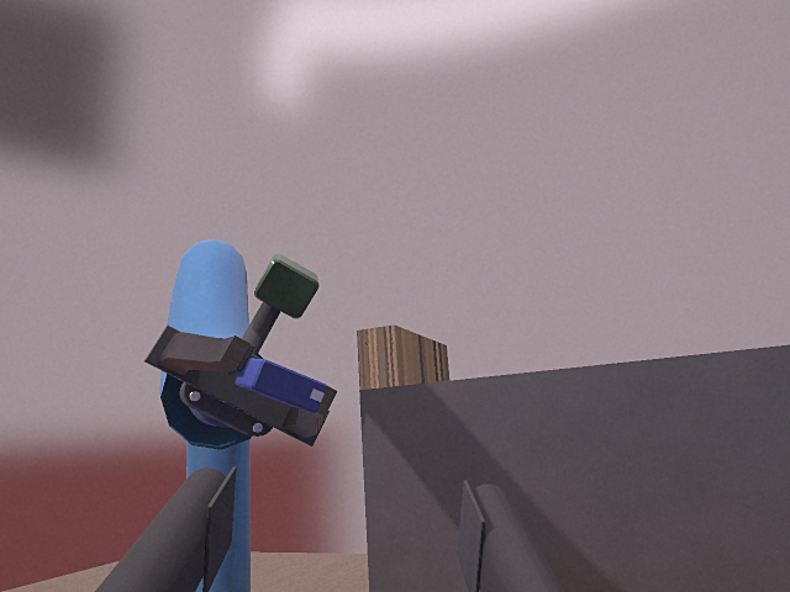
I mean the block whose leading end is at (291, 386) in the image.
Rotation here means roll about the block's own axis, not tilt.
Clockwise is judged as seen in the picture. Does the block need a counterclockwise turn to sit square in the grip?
No
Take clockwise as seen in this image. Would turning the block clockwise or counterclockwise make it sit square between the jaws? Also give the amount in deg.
Clockwise, 7°
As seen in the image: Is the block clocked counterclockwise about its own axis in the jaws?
Yes
